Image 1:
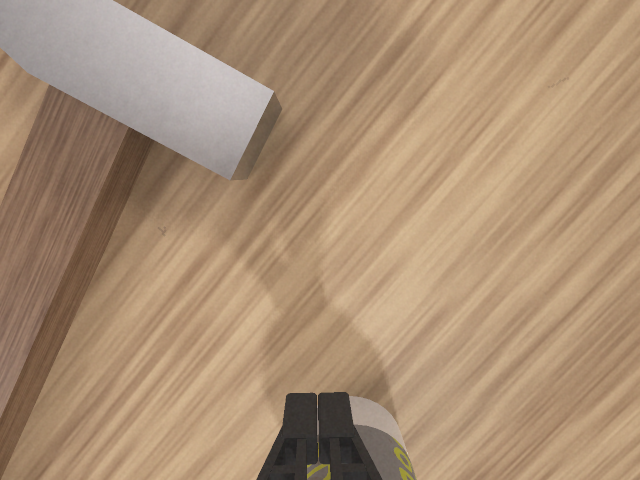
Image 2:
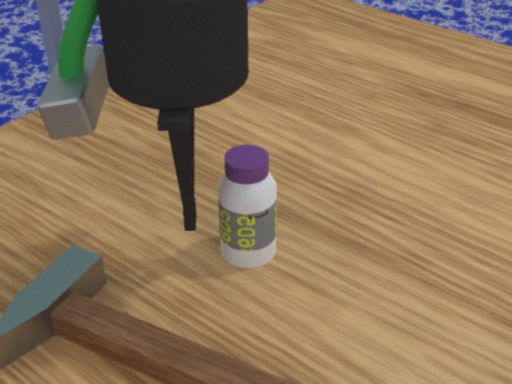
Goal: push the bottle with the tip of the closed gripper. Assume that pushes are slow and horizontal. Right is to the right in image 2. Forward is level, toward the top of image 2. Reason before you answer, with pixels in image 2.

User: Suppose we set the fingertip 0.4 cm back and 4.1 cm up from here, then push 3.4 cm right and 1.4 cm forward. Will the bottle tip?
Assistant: Center of mass: (247, 209)
Path: (185, 176) to (242, 163)
The push is 7.3 cm up, and the edge of the base is 1.9 cm past the center of mass.
Tipping takes table friction over about 0.3, and most tables have more.
Answer: Yes
